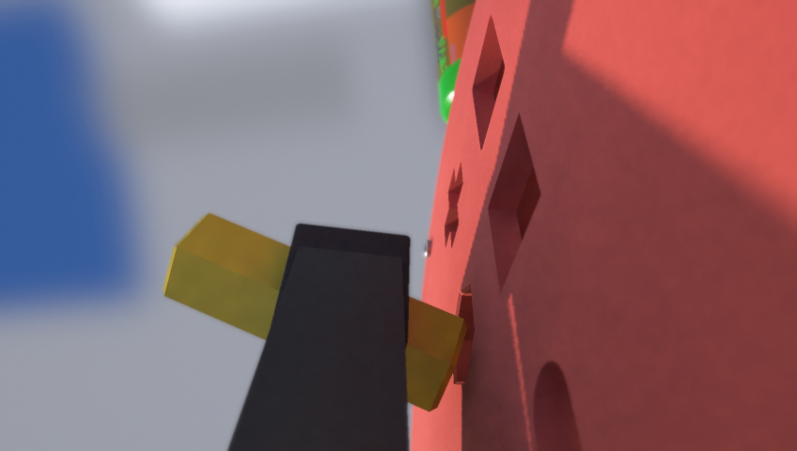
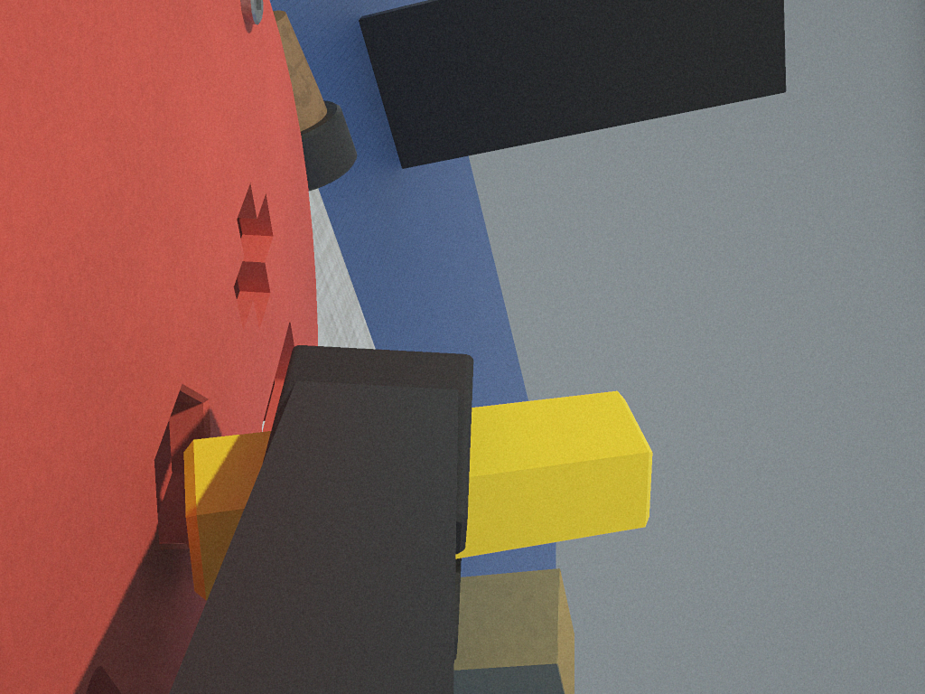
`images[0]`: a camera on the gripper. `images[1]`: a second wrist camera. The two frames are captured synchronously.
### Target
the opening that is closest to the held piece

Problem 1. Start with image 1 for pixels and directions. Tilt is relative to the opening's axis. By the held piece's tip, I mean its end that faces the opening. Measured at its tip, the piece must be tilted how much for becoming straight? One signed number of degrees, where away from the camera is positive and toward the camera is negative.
+4.8°

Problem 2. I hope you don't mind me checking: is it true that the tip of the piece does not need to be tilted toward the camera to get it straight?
Yes

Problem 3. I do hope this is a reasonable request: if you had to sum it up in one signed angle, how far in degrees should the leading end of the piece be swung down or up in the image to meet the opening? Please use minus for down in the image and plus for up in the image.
+17.1°

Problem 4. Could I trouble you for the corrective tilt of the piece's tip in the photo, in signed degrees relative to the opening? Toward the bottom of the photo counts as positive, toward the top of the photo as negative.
-17.1°

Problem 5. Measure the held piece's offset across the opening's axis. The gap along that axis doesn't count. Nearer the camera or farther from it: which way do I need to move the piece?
Farther from it.

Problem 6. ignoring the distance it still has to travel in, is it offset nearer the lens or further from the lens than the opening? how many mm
nearer the lens, 3.5 mm

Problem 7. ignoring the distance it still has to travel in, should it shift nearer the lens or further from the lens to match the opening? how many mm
further from the lens, 3.5 mm

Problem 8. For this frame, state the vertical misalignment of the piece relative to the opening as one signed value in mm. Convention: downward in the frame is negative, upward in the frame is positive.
-5.5 mm
